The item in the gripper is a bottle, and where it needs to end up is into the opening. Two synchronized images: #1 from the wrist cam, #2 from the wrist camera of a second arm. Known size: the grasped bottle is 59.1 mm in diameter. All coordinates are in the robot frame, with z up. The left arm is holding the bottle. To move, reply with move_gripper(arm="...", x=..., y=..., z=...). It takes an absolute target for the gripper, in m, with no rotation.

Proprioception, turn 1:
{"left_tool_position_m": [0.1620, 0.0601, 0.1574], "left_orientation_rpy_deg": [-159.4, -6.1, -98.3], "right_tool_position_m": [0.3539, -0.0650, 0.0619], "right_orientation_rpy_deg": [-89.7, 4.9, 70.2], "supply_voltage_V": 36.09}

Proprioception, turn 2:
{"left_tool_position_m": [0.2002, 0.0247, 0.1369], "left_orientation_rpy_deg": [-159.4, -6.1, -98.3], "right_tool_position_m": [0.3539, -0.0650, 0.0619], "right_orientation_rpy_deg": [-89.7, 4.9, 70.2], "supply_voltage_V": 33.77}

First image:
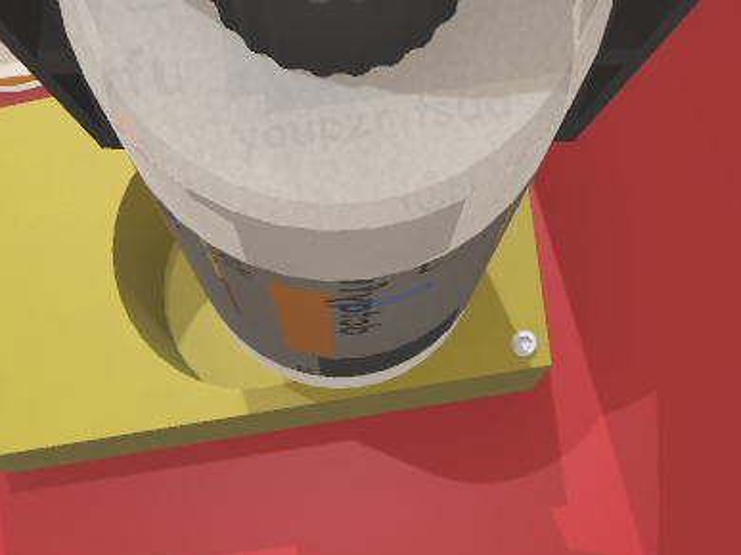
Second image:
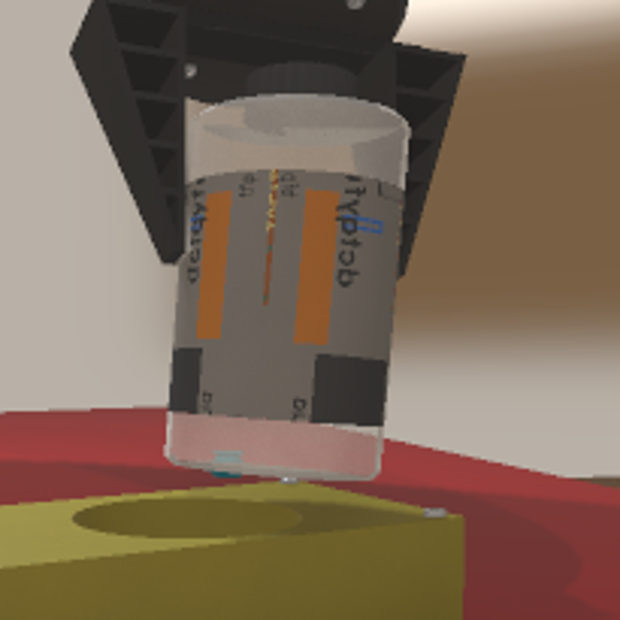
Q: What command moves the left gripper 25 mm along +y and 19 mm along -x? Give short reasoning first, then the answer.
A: Now at [0.2002, 0.0247, 0.1369]
Move by [-0.0190, 0.0250, 0.0000]
x: 0.2002 - 0.0190 = 0.1812
y: 0.0247 + 0.0250 = 0.0497
z: 0.1369 + 0.0000 = 0.1369
So: move_gripper(arm="left", x=0.1812, y=0.0497, z=0.1369)
